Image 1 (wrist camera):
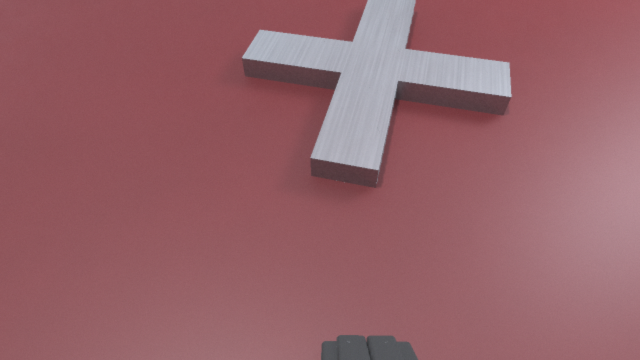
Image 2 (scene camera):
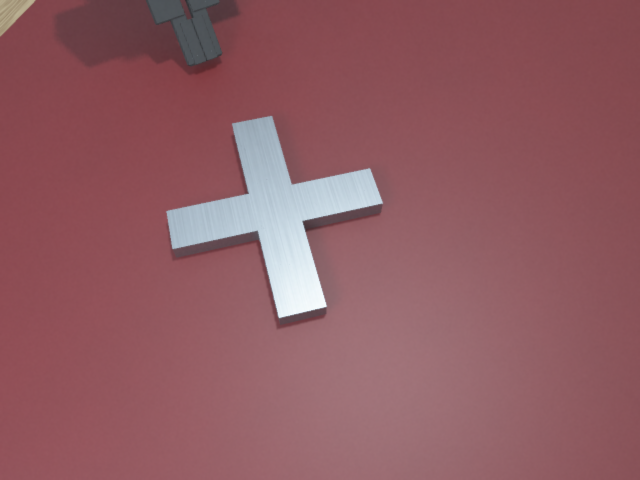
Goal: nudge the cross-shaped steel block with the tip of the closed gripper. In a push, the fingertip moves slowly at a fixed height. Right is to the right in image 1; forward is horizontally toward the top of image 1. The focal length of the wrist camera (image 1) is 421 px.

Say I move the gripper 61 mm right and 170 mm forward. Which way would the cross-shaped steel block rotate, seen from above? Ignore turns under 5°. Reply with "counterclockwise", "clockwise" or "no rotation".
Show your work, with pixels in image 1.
The push goes from (365, 354) to (451, 49).
In image 1, it goes mostly up.
The center of mass is at (373, 69).
The push's line passes right of the center of mass.
Pushing up, right of the center of mass, turns it counterclockwise.
Answer: counterclockwise
